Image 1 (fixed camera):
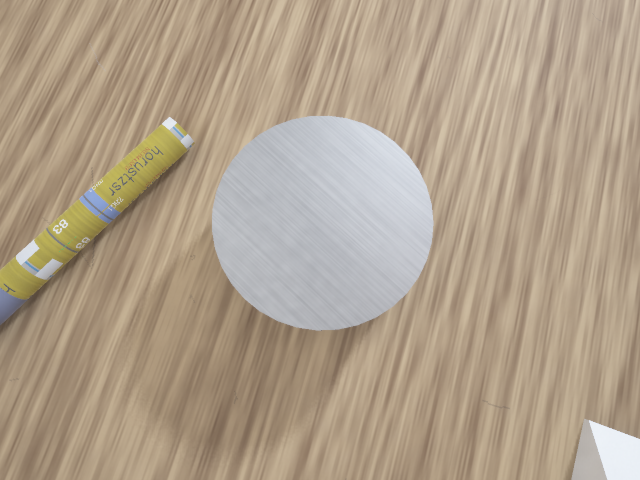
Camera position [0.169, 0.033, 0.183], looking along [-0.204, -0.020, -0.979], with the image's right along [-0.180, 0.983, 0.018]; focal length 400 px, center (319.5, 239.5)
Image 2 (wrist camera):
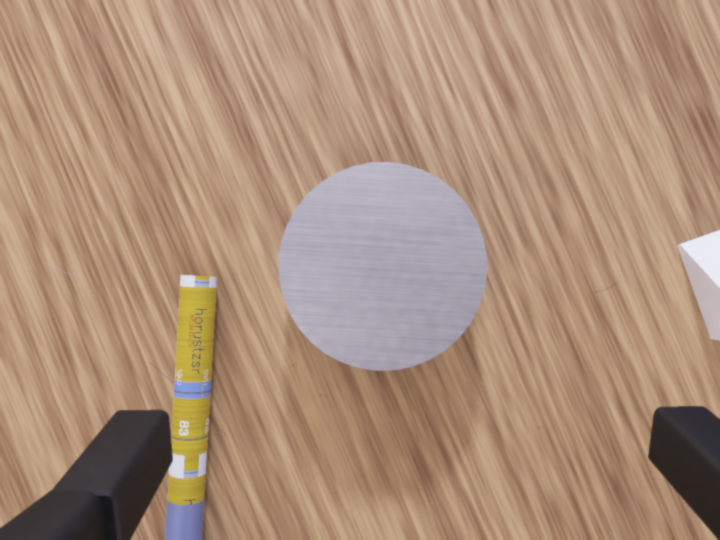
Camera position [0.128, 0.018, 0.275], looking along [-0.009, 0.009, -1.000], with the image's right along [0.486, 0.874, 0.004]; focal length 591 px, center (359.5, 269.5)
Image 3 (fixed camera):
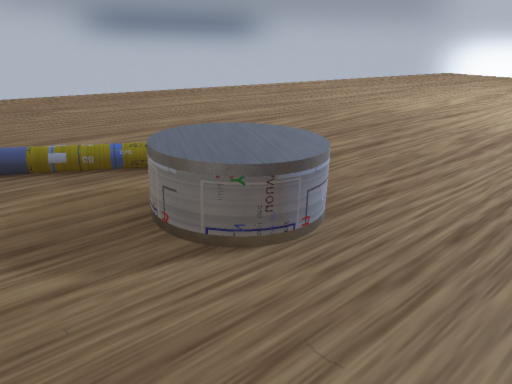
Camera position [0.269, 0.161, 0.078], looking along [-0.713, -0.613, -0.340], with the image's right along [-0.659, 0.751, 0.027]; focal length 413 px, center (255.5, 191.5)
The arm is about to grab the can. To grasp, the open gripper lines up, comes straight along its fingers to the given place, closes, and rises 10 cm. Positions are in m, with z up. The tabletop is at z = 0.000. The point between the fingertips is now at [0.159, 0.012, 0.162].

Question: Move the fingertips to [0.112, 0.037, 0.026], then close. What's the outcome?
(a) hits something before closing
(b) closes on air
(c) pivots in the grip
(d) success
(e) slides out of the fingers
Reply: d

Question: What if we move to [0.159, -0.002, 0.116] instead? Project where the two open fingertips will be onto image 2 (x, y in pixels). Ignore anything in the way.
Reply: [178, 416] and [517, 414]

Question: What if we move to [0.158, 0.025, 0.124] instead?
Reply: [258, 368] and [613, 366]

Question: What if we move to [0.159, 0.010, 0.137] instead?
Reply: [195, 413] and [586, 411]

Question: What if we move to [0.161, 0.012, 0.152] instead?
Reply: [191, 429] and [628, 426]
